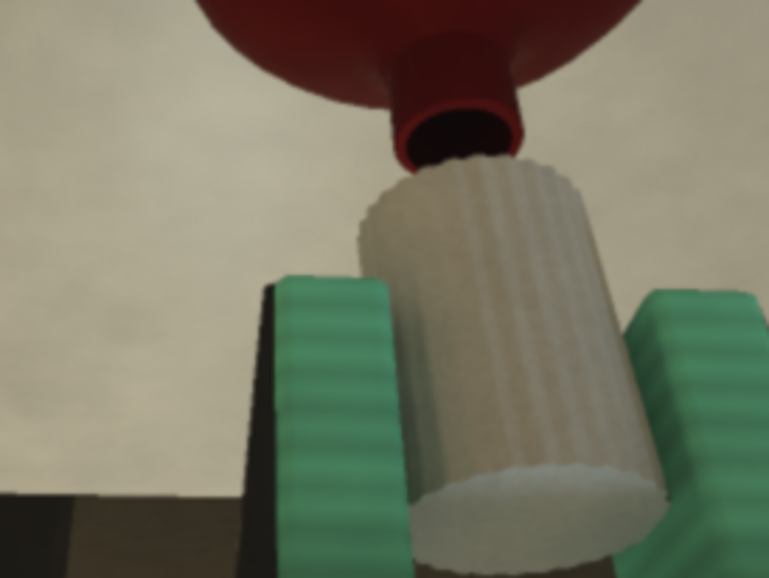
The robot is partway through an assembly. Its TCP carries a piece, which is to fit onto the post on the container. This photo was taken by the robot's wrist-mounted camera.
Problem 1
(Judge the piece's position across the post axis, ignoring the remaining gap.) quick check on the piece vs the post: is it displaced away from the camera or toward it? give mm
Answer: toward the camera, 3.2 mm

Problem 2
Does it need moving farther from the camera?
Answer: Yes.

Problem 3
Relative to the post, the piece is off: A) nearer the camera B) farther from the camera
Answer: A

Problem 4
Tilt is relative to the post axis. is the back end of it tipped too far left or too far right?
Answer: right

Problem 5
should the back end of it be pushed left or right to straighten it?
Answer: left

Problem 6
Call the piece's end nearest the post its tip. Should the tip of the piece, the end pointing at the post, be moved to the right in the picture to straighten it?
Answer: Yes
